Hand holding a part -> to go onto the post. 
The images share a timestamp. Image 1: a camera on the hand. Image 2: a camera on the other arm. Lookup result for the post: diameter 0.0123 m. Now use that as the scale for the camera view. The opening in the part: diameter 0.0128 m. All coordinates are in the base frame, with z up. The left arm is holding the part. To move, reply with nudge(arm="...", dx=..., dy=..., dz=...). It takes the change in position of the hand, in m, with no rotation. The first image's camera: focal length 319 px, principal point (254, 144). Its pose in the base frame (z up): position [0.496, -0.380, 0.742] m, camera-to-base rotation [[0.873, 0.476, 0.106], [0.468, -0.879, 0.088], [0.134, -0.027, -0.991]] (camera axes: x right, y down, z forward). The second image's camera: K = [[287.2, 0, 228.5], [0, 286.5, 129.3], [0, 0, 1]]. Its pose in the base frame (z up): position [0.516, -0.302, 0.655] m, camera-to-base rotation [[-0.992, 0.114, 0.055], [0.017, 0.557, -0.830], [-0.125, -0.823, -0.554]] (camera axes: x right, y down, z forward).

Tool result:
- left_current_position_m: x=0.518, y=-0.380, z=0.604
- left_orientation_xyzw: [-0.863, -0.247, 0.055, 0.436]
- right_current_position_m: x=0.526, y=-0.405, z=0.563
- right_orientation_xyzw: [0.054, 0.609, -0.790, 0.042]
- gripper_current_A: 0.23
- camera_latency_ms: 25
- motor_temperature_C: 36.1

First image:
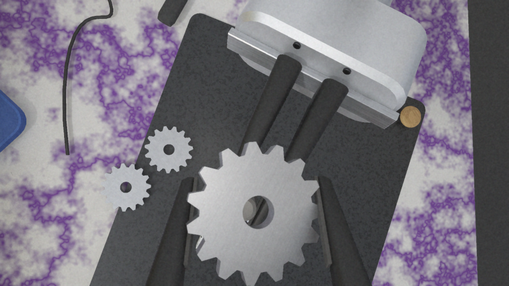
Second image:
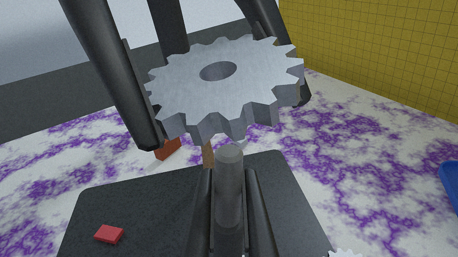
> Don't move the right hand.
nudge(arm="right", dx=0.000, dy=0.000, dz=0.000)
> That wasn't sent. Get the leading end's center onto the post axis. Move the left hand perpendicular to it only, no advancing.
nudge(arm="left", dx=-0.003, dy=-0.005, dz=0.000)
